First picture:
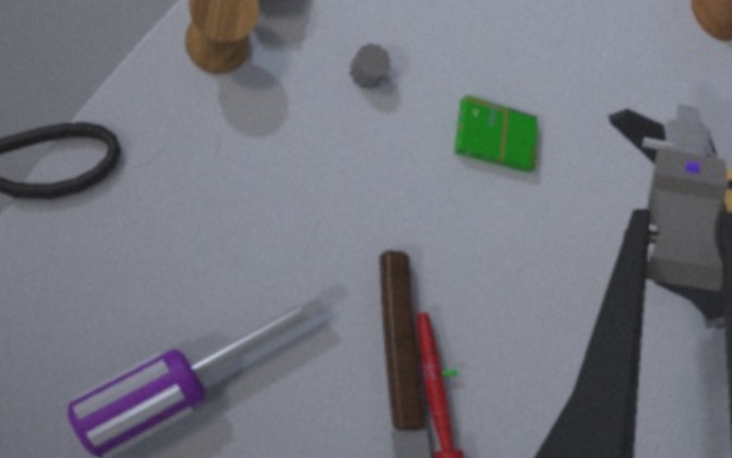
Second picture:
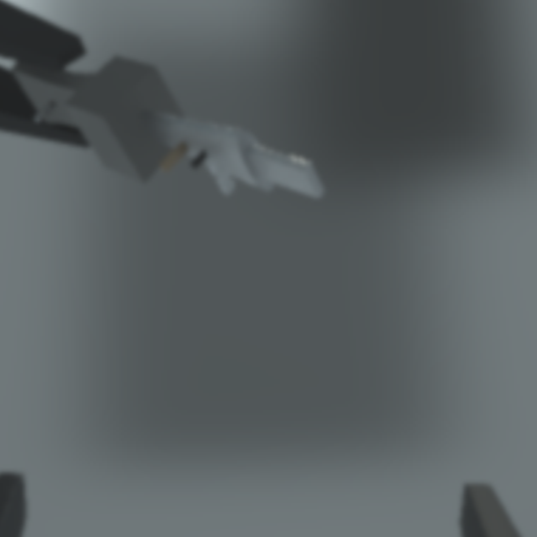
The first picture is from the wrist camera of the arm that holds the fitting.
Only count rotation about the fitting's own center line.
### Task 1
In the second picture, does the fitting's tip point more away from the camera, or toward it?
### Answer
Toward
